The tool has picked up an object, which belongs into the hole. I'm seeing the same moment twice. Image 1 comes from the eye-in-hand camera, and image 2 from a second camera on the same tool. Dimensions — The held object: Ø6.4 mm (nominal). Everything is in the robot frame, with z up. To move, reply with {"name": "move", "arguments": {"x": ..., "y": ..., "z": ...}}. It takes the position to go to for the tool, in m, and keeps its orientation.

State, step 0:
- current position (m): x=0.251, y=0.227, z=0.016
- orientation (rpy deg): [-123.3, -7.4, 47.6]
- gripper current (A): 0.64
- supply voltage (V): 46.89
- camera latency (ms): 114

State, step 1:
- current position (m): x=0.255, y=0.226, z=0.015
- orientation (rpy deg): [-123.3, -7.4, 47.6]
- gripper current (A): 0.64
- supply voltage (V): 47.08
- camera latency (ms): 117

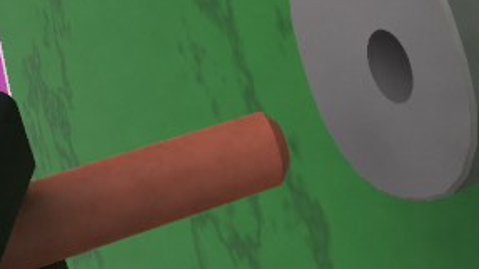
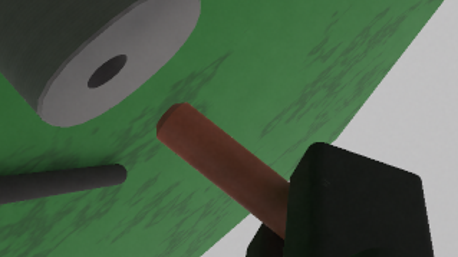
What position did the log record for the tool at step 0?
x=0.251, y=0.227, z=0.016
